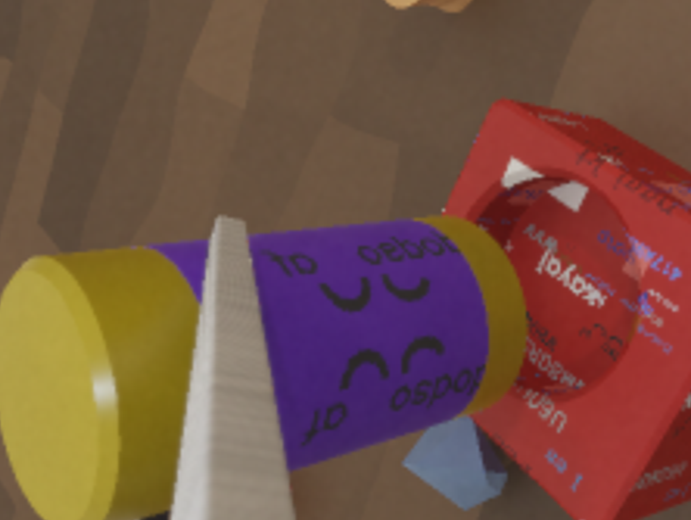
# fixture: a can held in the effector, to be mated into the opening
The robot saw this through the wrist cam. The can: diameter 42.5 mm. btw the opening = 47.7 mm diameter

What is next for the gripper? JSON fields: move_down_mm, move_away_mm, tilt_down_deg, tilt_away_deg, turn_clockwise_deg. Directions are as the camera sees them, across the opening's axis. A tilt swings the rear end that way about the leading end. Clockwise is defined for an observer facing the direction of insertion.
{"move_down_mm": -5.5, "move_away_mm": -11.3, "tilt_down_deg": -6, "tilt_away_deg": -3, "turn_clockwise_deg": 0}
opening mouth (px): [536, 284]
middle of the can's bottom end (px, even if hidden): [456, 313]
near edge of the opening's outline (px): [632, 280]
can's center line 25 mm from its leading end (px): [369, 331]
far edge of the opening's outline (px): [454, 288]
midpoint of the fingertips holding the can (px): [190, 352]
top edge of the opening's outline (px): [531, 176]
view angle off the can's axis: 45°
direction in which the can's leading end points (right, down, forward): [0.72, -0.08, 0.68]
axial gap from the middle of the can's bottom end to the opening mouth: 0.0139 m
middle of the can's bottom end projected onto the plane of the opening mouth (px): [497, 311]
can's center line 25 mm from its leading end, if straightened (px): [372, 317]
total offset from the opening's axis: 0.0126 m
